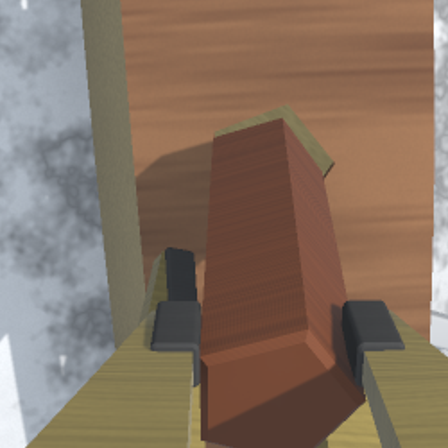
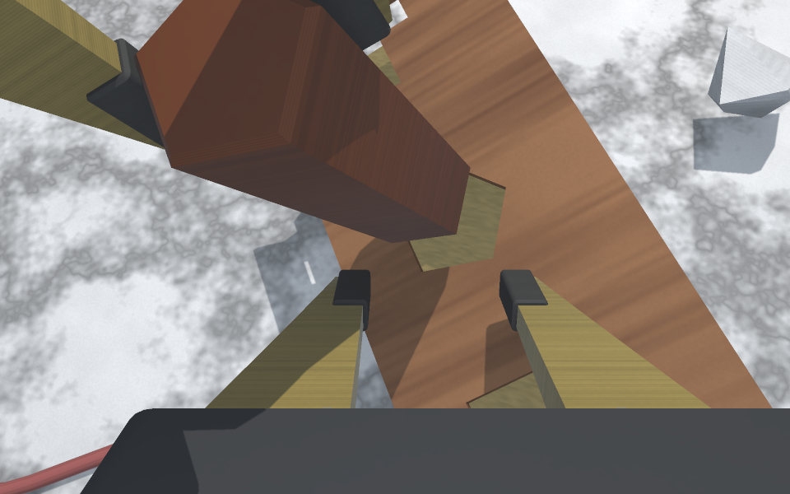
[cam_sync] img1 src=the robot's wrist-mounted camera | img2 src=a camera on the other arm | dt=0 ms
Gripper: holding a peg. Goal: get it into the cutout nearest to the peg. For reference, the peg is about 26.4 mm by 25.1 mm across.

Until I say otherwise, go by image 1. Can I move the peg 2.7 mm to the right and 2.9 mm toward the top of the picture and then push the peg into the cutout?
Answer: No. That move goes the wrong way. Tilt the peg's tail end 10.6° toward the top of the picture, pivoting on its leading end. Roll it 3.4° anticlockwise, as seen from its tail end. Shift the peg 2.7 mm to the right and 2.9 mm toward the bottom of the picture. Then guide it straight in.
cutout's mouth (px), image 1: [269, 166]
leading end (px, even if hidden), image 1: [261, 168]
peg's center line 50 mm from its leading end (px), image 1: [268, 283]
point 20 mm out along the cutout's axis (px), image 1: [275, 187]
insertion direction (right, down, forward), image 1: [0.00, -0.35, 0.94]
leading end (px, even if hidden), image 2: [420, 194]
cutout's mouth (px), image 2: [450, 217]
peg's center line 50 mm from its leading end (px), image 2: [337, 140]
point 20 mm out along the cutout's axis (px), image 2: [426, 190]
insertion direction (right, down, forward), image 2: [0.37, 0.28, 0.89]
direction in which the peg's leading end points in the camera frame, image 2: [0.32, 0.11, 0.94]
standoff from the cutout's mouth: 13.8 mm
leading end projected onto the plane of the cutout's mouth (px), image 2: [437, 212]
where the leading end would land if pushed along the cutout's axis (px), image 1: [259, 155]
